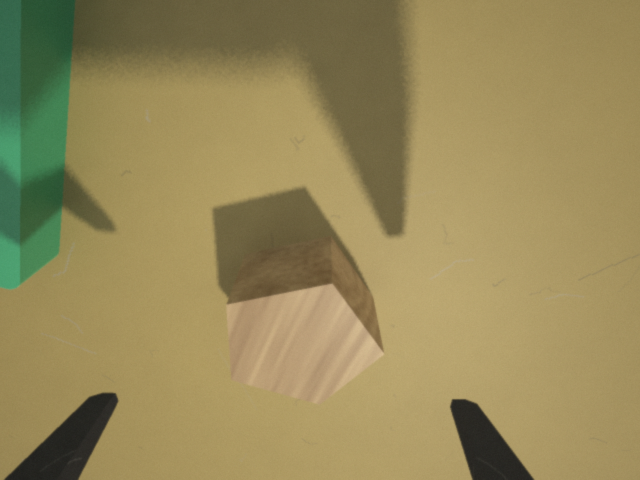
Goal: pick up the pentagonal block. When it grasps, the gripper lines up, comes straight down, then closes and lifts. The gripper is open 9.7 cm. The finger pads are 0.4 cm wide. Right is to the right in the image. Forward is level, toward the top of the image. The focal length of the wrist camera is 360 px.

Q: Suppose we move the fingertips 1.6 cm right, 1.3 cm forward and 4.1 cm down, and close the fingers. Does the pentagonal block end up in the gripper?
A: Yes
